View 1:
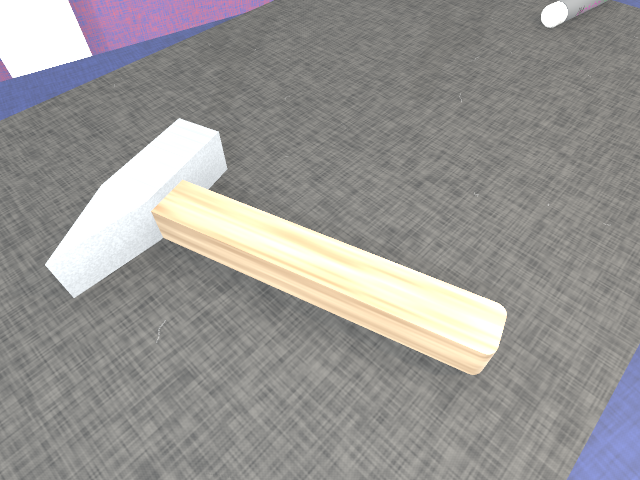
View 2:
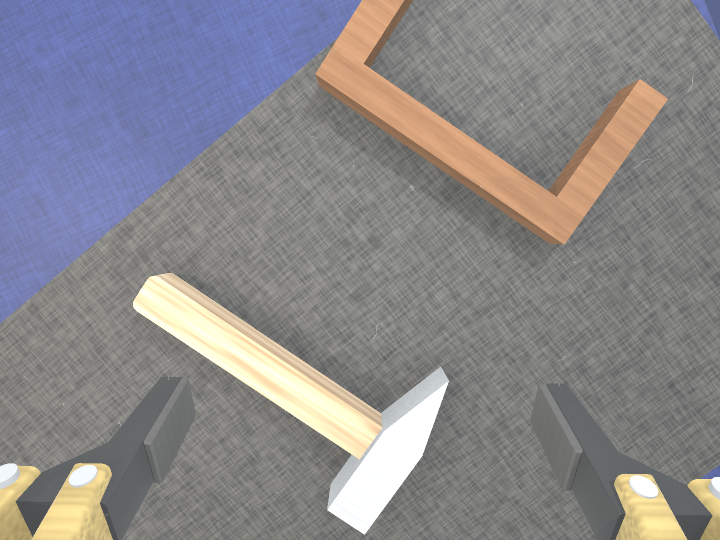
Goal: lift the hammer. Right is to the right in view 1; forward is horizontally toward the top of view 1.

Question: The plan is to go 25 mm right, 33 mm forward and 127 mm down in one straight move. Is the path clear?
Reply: No
